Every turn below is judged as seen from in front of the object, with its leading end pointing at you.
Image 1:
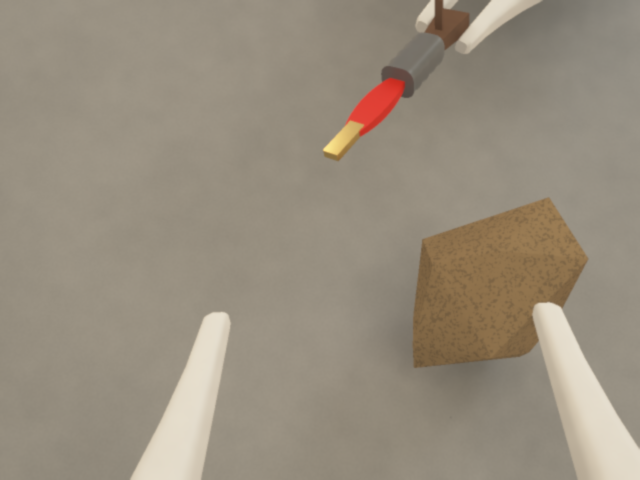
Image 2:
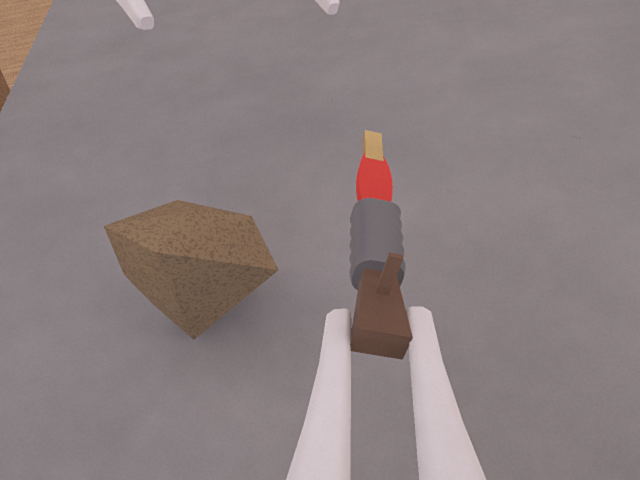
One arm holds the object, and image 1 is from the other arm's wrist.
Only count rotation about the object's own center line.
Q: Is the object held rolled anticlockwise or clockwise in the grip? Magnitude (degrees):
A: 17° anticlockwise
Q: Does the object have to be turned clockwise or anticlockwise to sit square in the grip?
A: clockwise
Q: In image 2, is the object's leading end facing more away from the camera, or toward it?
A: away
